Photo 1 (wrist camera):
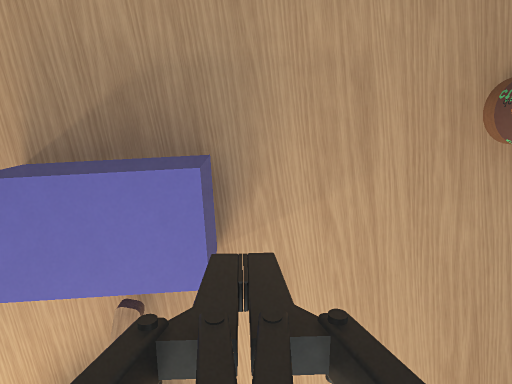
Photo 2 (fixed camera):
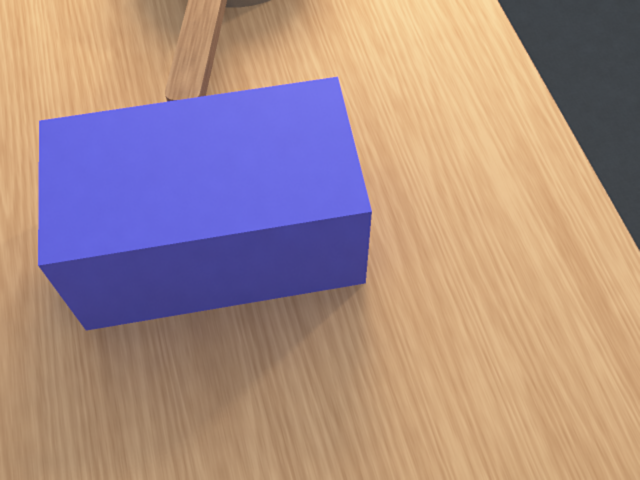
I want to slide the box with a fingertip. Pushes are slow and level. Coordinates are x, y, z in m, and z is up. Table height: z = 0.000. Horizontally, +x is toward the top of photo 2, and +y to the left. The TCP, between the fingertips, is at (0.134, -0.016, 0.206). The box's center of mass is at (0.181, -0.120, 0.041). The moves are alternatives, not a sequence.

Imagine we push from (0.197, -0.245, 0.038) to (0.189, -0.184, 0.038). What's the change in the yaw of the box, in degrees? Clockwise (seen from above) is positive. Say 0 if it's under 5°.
0

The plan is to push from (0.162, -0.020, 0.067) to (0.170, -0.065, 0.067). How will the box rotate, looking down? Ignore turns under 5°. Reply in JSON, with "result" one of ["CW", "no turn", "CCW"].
{"result": "no turn"}

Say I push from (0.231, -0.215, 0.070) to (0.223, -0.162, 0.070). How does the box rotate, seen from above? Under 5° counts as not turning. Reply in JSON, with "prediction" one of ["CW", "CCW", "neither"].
{"prediction": "CCW"}

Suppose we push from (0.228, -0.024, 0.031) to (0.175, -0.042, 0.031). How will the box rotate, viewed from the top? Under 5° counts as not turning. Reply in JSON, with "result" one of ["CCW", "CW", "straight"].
{"result": "CCW"}

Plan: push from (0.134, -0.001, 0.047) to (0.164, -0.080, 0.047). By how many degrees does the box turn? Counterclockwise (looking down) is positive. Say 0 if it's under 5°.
0

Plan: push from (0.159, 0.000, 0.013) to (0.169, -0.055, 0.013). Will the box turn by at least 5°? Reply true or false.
false
